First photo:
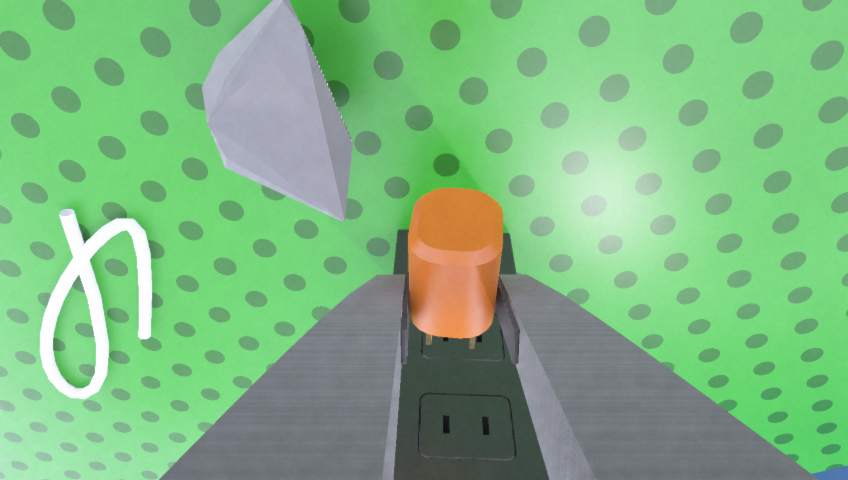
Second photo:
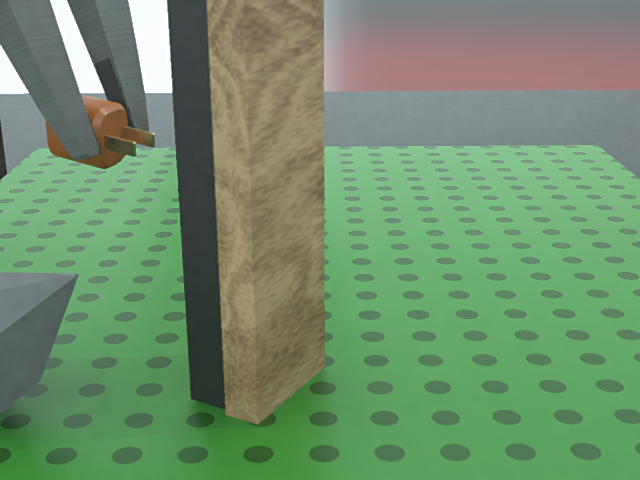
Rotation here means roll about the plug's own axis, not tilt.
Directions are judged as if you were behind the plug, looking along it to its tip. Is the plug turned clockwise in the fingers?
yes
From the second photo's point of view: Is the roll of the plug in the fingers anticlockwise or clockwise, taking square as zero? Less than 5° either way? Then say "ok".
anticlockwise
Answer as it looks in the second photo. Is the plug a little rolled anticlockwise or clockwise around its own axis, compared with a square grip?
anticlockwise
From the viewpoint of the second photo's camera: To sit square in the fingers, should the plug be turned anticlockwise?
no
